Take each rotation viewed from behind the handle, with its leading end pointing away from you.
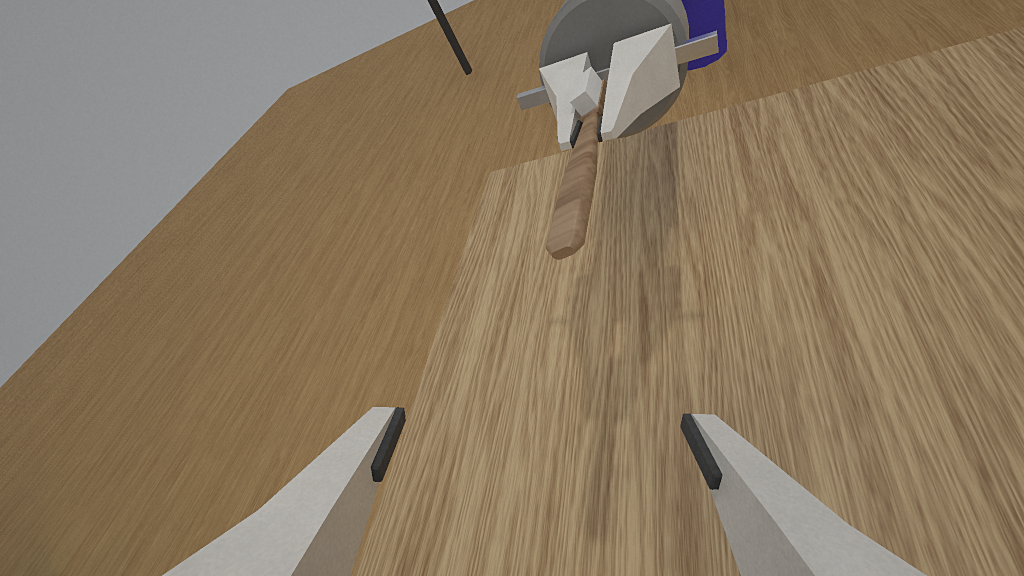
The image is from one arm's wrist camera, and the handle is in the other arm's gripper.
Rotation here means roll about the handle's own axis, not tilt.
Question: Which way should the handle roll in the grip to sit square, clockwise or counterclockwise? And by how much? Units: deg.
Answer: counterclockwise, 19.8°
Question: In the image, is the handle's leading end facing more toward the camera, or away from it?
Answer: toward
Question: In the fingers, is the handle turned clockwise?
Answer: yes
